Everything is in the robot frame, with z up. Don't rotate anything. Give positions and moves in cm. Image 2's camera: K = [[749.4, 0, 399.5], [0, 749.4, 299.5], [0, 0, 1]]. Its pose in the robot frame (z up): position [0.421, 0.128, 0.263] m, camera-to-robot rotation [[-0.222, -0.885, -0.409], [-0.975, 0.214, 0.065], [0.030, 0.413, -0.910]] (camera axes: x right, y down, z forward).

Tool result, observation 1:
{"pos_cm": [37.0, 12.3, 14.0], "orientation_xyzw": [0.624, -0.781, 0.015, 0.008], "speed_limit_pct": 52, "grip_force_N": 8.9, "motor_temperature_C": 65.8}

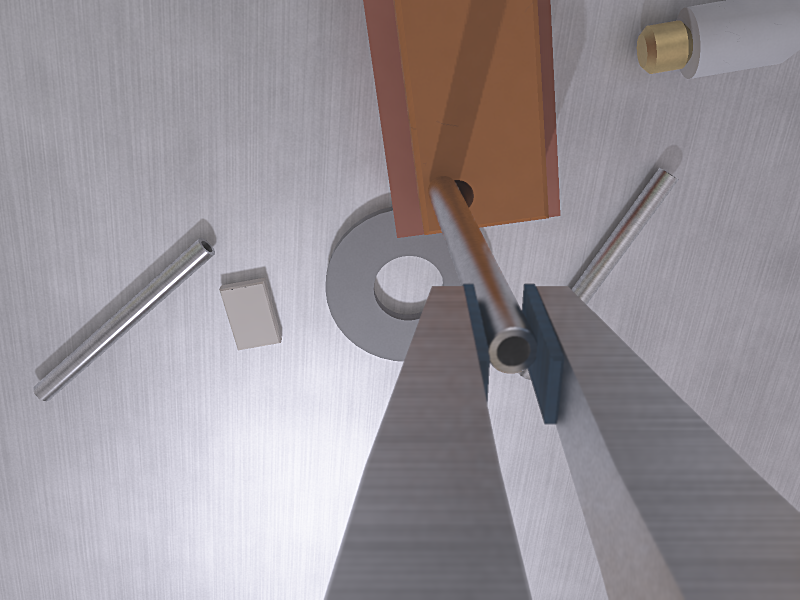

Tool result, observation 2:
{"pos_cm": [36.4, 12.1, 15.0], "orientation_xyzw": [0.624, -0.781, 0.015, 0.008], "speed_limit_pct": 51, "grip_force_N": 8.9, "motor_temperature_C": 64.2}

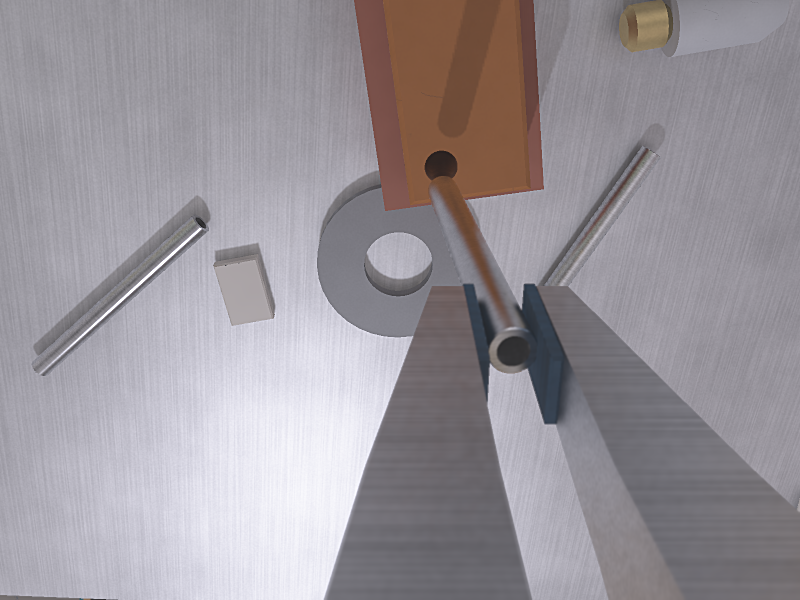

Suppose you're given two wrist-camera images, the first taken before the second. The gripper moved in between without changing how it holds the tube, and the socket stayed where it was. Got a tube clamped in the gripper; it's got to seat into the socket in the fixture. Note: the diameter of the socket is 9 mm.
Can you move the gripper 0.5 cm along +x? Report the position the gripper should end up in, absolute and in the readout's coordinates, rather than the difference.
[36.9, 12.1, 15.0]
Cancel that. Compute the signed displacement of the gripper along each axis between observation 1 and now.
[-0.6, -0.2, 1.0]
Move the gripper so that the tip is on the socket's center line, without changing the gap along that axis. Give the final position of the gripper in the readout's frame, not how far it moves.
[36.7, 12.0, 15.0]
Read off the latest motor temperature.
64.2 C
